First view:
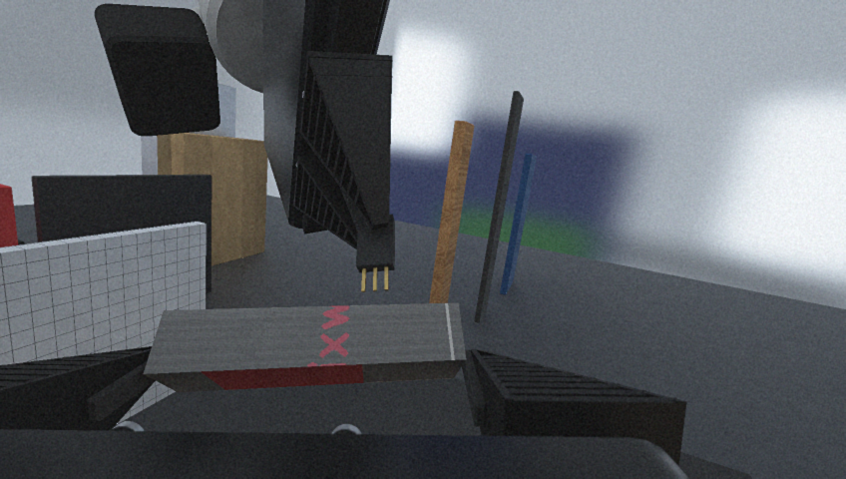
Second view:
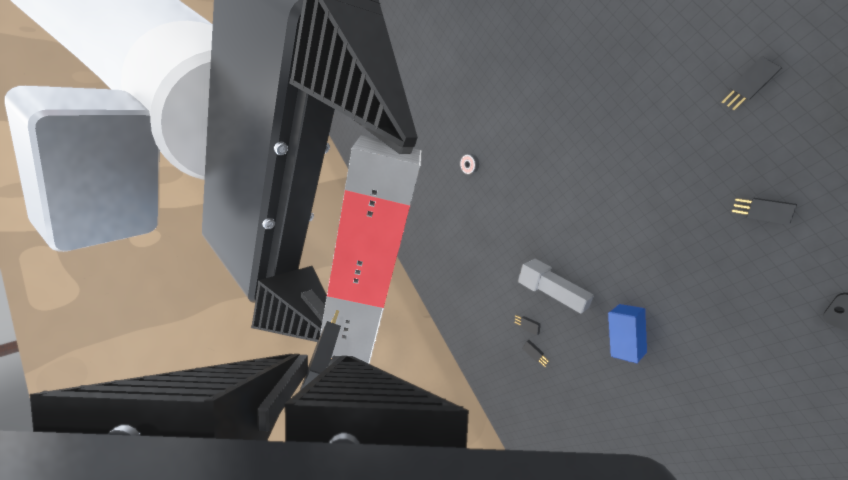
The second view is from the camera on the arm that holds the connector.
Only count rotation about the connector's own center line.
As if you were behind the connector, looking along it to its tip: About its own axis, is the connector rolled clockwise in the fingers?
Yes
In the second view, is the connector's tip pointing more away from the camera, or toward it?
Away
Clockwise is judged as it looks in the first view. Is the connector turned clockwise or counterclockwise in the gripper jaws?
Counterclockwise
